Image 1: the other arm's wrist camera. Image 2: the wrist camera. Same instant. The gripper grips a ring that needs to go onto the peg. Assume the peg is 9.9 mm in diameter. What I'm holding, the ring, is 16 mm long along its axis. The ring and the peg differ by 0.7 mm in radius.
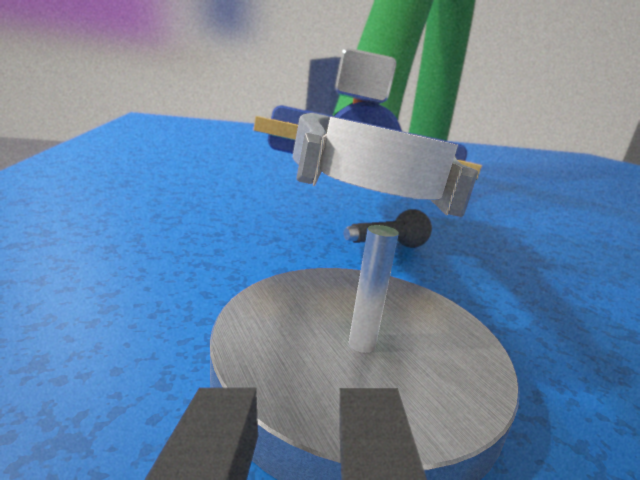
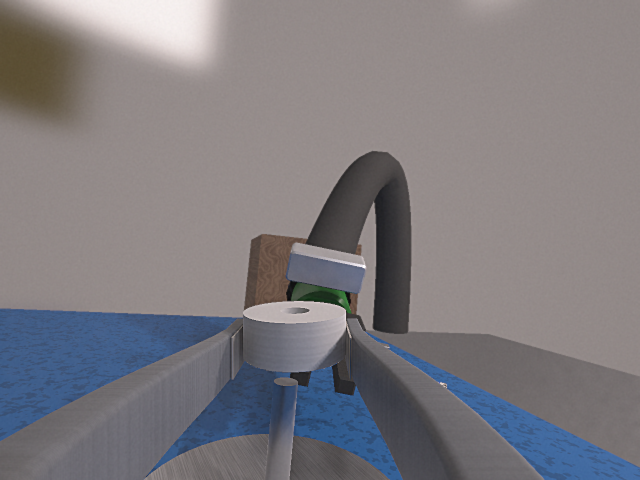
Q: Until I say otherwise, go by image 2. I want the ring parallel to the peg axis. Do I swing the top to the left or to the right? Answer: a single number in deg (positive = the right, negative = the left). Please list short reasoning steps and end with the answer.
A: Lower end at (295, 352)
10 mm back along its center line: (295, 326)
If it were straight, that would be at (297, 326)
The difference has a component of 2.3 px to the left
At about 2.57 px/mm, that's 2.3 / 2.57 = 0.9 mm
Its top leans asin(0.9 / 10) = 5° that way, so its lower end points to the right
Final answer: +5
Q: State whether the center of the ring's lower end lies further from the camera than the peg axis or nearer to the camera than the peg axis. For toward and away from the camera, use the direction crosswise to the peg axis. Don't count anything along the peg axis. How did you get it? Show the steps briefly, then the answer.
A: Image 2: lower end at (295, 352), peg at (286, 381)
Image 1: lower end at (379, 182), peg at (383, 230)
Let g be the gap along the axis, d the offset away from image 2's camera, and s the offset to the right in image 2
s ≈ 2.5 mm
In image 2 it looks 10.6 mm out along the axis: 0.95 g + 0.32 d = 10.6
In image 1 it looks 15.1 mm out along the axis: 0.94 g - 0.33 d - 0.06 s = 15.1
Solving: g = 13.6 mm, d = -7.4 mm
Final answer: nearer
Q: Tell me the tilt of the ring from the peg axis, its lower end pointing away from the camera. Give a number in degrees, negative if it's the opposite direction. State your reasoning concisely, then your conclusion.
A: Lower end at (295, 352)
10 mm back along its center line: (295, 326)
If it were straight, that would be at (297, 326)
The difference has a component of 0.4 px nearer to the camera
At about 0.47 px/mm, that's 0.4 / 0.47 = 0.9 mm
Its top leans asin(0.9 / 10) = 5° that way, so its lower end points further from the camera
Final answer: +5
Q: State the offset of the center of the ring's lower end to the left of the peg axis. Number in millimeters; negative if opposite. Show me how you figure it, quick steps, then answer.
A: Lower end at (295, 352), peg at (286, 381)
Gap along the axis ≈ 13.7 mm
Pushed straight on, it lands at (291, 388)
Its miss has a component of 6.4 px to the right
Scale that way ≈ 2.53 px/mm
Offset = 6.4 / 2.53 = 2.5 mm
Final answer: -2.5
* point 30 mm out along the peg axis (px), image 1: (401, 134)
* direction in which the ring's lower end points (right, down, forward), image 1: [-0.20, 0.93, 0.31]
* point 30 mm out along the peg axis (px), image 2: (292, 307)
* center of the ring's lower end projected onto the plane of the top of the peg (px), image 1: (372, 222)
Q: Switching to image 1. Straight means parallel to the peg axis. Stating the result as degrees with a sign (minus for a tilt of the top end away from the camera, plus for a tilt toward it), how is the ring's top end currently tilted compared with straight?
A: -5°
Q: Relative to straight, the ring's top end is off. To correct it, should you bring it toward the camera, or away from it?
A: toward
